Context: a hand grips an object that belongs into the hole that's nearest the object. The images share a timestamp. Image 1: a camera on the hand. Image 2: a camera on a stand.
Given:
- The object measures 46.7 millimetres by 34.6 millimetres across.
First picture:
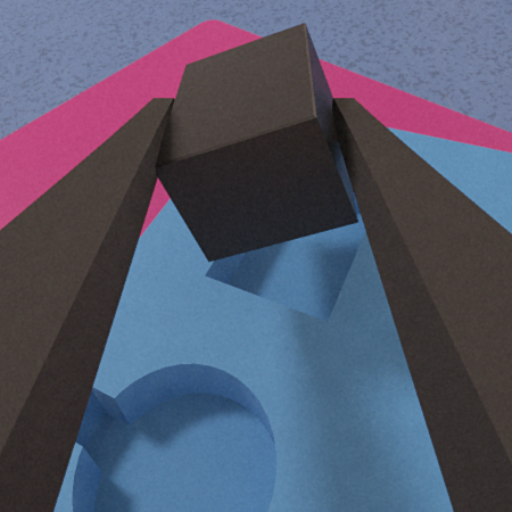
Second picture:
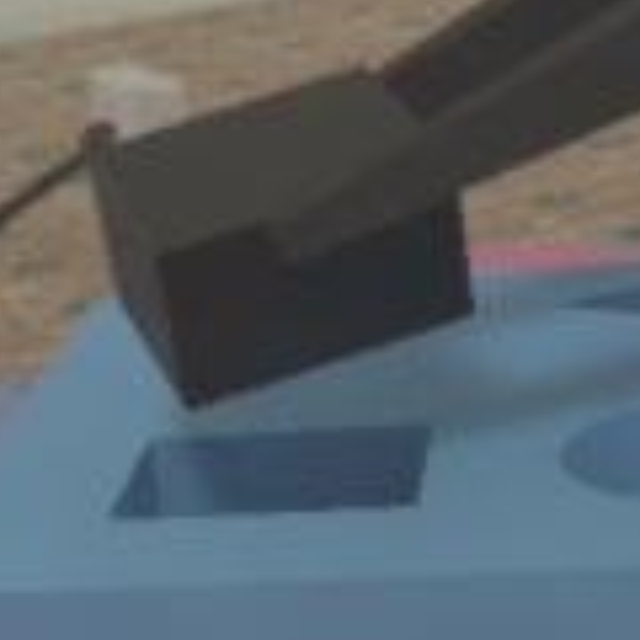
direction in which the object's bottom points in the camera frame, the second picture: [0.16, 0.85, 0.51]
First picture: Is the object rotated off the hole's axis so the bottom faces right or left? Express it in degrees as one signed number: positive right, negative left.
14
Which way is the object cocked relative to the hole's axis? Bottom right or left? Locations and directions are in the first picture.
right
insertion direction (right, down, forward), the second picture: [0.12, 0.96, 0.25]
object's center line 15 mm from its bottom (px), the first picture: x=259, y=131
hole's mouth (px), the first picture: x=298, y=229
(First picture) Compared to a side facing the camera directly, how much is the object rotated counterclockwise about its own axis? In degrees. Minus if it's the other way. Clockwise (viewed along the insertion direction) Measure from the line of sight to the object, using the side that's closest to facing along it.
-15
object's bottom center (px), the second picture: x=292, y=309
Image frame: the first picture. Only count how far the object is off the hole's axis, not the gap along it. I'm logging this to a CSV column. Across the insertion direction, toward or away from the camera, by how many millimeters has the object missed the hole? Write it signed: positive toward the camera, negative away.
5
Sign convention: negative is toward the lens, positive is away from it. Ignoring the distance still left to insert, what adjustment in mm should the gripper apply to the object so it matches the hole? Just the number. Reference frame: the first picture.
5
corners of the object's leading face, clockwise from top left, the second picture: x=121, y=303, x=386, y=217, x=472, y=316, x=188, y=412
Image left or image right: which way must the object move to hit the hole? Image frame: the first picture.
Image right
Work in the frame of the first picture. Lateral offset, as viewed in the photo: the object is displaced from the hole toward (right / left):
Left
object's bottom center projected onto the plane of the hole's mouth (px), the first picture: x=290, y=244
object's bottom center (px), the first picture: x=281, y=177
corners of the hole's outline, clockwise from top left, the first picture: x=277, y=161, x=383, y=188, x=327, y=321, x=204, y=275
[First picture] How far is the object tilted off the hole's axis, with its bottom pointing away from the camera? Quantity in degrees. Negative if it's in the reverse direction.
-8
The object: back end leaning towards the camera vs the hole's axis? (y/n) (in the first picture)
no
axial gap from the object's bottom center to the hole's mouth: 27 mm
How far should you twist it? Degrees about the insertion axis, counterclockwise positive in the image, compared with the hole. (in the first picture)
-27
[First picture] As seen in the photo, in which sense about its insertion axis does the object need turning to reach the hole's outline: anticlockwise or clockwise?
clockwise
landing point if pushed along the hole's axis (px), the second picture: x=310, y=469
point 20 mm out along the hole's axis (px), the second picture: x=261, y=351
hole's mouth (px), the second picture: x=275, y=470
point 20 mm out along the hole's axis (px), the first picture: x=293, y=180
